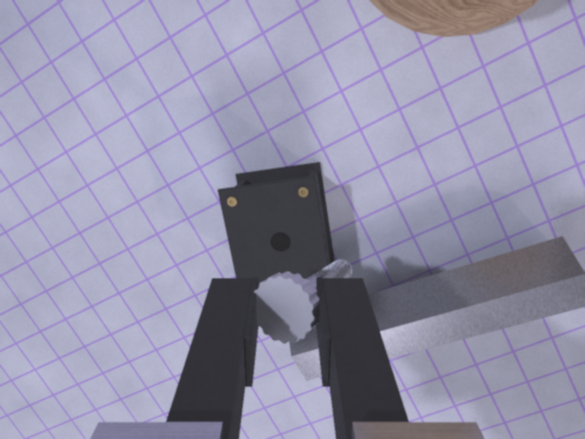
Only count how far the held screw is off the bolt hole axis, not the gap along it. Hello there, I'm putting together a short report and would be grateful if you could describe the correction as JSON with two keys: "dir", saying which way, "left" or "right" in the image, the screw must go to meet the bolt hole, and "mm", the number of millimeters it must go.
{"dir": "left", "mm": 26.2}
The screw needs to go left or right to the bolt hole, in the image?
Left
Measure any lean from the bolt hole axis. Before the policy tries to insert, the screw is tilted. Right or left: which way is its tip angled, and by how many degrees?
Right, 20 degrees
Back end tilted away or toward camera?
toward
